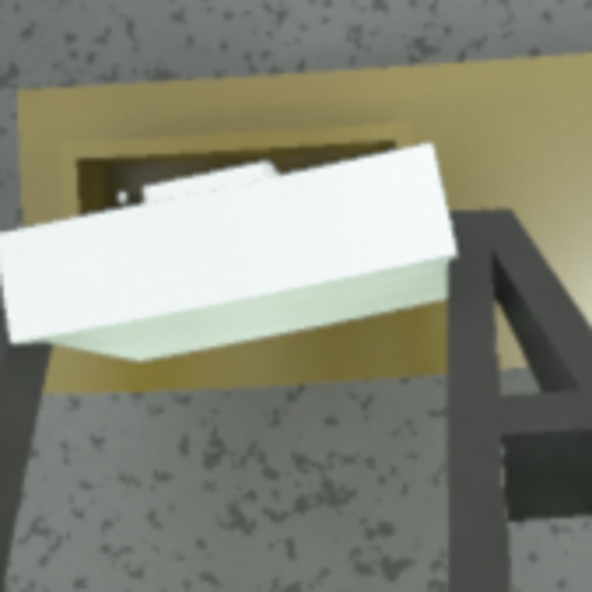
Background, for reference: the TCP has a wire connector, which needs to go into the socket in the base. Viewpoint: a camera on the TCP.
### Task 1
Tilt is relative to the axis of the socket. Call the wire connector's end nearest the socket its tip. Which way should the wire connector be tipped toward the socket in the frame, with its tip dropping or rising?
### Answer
rising
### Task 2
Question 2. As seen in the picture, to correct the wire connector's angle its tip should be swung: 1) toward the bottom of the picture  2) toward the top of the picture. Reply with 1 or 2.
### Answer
2
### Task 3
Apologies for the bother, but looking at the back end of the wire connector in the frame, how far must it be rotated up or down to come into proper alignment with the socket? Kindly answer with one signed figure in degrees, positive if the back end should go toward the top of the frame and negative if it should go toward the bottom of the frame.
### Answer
-8°
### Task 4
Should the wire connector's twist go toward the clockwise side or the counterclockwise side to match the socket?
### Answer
clockwise
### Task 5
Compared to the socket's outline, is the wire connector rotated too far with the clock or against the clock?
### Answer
against
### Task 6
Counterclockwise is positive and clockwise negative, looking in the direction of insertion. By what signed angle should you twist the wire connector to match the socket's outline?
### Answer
-8°
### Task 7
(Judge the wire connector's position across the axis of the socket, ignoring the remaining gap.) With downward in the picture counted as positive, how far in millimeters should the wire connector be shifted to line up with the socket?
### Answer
-8.5 mm
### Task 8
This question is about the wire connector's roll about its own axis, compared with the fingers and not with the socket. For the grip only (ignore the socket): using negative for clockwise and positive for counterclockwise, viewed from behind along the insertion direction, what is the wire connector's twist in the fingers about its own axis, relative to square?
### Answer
10°
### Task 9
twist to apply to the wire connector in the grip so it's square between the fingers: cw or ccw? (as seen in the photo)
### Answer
cw
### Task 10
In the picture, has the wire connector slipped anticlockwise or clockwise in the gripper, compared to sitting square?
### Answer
anticlockwise
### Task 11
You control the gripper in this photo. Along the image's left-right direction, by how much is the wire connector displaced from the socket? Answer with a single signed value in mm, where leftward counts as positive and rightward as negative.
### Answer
-5.2 mm
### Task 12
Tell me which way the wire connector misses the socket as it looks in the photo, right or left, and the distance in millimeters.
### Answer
Right, 5.2 millimeters
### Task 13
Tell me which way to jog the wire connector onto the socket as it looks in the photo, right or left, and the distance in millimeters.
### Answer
Left, 5.2 millimeters
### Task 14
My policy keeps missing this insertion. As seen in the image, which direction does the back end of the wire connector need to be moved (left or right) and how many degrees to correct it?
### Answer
Right, 5 degrees
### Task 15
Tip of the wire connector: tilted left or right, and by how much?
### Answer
Right by 5°
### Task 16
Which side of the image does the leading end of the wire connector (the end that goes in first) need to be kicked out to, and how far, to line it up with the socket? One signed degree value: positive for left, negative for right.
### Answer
5°
